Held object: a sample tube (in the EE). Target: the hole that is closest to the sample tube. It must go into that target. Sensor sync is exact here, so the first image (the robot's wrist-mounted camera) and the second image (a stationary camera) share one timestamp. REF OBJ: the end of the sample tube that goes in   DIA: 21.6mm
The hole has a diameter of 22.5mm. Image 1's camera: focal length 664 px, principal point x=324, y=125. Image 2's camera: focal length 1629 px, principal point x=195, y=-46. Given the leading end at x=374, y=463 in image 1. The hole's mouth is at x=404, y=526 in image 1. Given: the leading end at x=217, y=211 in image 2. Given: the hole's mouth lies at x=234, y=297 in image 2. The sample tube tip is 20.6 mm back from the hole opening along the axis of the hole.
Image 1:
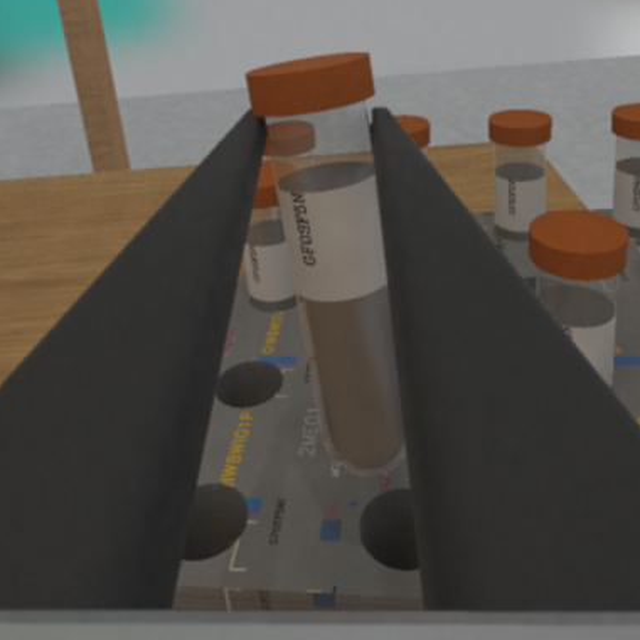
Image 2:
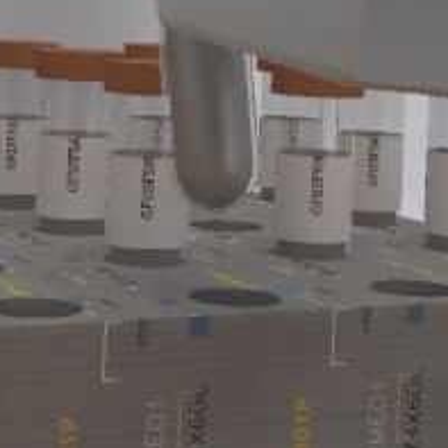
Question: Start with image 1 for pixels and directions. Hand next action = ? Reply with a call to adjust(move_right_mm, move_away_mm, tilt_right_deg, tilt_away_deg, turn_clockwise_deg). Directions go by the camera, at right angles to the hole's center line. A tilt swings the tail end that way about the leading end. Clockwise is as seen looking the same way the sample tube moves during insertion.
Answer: adjust(6.2, 0.5, 4, -7, 0)

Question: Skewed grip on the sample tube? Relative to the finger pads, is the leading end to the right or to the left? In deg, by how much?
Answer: right, 8°
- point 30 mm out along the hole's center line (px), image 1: x=398, y=427
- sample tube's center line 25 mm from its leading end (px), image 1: x=357, y=366
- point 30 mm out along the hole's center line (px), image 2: x=240, y=170
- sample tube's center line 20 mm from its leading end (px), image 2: x=211, y=125
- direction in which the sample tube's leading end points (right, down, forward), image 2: [0.08, 0.99, -0.08]
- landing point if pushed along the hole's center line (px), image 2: x=213, y=299
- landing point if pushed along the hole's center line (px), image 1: x=379, y=529
